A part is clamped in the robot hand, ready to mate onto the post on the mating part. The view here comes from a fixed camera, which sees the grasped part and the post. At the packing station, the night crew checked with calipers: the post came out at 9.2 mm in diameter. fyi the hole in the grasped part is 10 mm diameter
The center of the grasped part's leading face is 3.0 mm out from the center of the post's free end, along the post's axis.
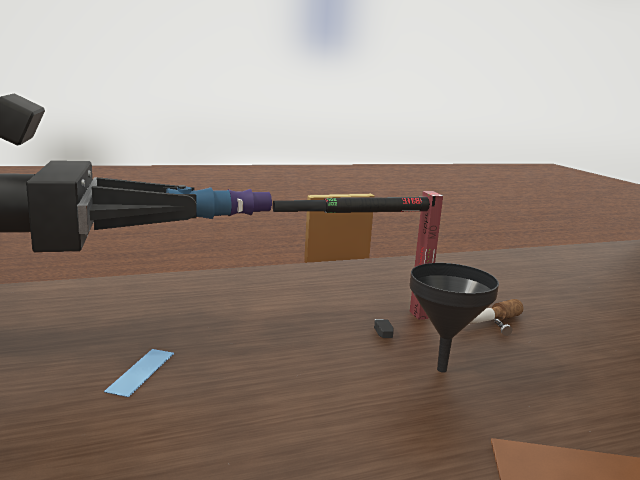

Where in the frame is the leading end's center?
(269, 201)

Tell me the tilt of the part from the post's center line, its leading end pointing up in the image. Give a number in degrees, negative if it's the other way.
1.0

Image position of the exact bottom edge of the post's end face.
(273, 212)

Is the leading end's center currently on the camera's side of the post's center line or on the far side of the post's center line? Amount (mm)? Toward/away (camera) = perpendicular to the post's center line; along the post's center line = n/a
Hard to tell from this view: probably between 1.0 mm to the far side and 16.0 mm to the far side. I'd look again from closer, or from another side.

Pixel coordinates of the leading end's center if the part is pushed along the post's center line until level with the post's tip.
(272, 201)

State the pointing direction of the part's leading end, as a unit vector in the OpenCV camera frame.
[0.93, -0.05, 0.36]

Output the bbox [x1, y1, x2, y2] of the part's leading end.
[266, 191, 272, 211]

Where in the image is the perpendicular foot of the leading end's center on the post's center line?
(270, 206)

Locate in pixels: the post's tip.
(273, 206)

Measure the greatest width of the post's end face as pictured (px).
12

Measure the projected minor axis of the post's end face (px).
3

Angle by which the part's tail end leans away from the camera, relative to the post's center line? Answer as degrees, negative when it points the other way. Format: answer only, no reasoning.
-4.4
